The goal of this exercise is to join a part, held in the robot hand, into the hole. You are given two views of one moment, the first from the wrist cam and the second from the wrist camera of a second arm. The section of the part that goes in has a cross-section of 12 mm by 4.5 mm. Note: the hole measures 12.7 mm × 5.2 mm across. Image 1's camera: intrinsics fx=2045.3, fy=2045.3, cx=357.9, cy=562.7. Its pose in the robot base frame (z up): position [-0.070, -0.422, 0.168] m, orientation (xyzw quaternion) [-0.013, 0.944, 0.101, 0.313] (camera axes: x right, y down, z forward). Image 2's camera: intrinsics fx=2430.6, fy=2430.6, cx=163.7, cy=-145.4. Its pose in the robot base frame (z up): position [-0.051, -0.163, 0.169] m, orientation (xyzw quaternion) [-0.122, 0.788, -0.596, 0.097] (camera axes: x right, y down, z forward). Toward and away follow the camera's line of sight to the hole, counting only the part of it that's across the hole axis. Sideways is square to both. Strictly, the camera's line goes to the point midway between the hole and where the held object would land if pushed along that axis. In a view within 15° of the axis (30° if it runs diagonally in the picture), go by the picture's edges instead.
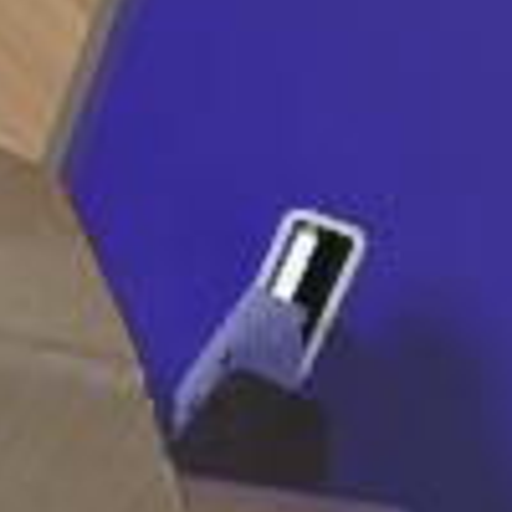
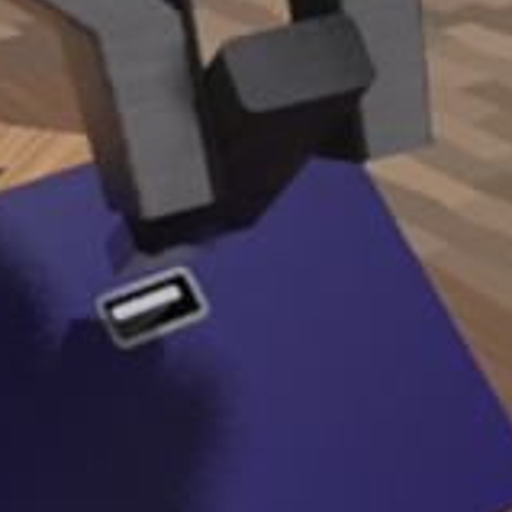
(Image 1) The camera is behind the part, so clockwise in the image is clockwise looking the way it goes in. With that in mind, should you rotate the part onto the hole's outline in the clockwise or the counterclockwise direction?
Rotate it in the counterclockwise direction.
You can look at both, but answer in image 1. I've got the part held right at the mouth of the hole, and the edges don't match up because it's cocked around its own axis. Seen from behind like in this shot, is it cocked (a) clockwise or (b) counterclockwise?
a
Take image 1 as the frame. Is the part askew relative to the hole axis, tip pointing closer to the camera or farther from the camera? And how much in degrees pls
11° closer
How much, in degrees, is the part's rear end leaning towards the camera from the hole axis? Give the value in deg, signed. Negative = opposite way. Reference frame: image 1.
-11
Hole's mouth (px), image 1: [296, 296]
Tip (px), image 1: [240, 347]
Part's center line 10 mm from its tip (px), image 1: [232, 433]
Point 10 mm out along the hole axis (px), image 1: [301, 354]
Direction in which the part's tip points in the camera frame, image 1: [0.01, -0.69, 0.72]
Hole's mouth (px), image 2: [152, 306]
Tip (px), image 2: [155, 248]
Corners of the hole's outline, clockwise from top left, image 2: [100, 303], [183, 271], [203, 309], [121, 342]
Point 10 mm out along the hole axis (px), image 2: [191, 270]
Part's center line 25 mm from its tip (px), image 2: [221, 163]
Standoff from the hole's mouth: 9 mm
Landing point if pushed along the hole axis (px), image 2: [123, 279]
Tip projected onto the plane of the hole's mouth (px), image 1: [237, 298]
